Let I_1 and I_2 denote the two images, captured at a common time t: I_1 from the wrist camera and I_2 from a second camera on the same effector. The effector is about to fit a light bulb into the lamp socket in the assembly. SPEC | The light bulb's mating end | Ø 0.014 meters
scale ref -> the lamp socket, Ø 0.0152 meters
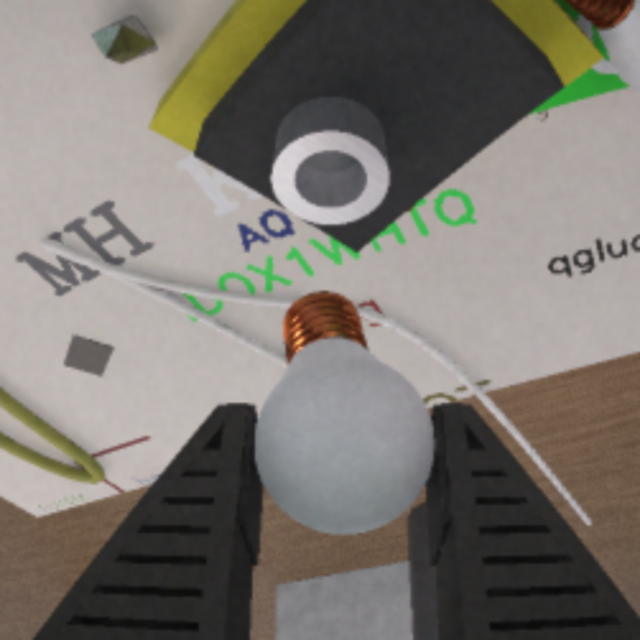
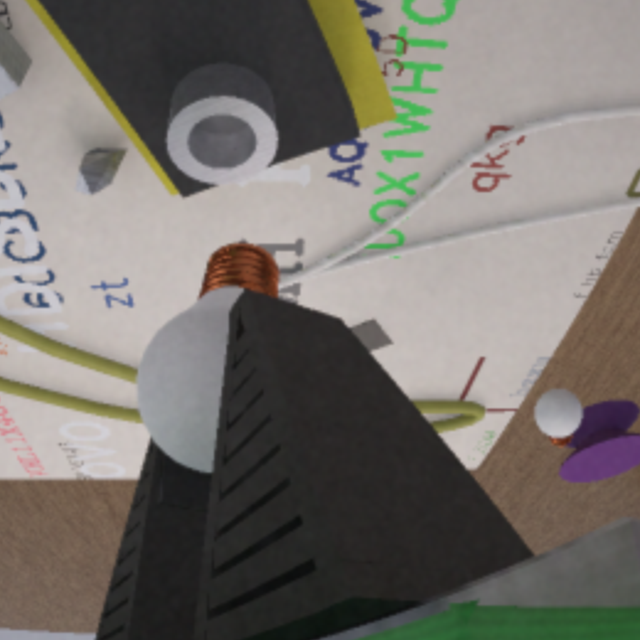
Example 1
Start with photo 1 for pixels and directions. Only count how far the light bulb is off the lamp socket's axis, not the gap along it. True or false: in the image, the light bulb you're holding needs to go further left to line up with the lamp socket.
False

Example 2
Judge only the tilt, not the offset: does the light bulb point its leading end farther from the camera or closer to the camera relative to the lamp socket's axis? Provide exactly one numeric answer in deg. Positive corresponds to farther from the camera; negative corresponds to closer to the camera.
12

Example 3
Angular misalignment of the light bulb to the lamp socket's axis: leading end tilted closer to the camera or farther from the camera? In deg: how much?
Farther, 12°

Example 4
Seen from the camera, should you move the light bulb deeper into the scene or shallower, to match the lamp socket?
Shallower

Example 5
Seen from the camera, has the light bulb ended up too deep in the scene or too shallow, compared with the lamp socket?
Too deep

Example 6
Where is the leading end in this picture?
(321, 321)

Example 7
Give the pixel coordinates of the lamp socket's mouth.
(330, 180)

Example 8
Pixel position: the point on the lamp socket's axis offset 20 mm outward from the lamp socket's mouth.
(330, 241)

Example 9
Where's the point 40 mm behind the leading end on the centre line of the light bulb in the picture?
(354, 498)

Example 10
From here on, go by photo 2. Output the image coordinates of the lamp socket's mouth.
(222, 142)

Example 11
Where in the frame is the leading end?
(243, 271)

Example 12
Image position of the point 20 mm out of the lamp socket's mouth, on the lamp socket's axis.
(221, 200)

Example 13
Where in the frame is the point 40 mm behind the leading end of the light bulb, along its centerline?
(212, 439)

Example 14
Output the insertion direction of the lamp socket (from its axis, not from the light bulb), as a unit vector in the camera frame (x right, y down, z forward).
[-0.02, -0.85, 0.52]

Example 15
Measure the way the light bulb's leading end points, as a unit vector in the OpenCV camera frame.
[0.11, -0.73, 0.68]

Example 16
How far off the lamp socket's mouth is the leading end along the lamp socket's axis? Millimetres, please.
35.9 mm

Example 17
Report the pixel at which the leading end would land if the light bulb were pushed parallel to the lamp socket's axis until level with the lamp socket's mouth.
(240, 155)

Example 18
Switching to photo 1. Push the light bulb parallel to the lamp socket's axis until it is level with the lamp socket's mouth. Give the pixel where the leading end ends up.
(322, 199)

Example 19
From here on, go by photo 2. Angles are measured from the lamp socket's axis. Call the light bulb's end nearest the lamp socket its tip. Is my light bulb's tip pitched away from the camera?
Yes.

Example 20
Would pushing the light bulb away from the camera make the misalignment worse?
Yes

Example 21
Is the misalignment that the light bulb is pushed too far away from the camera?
Yes
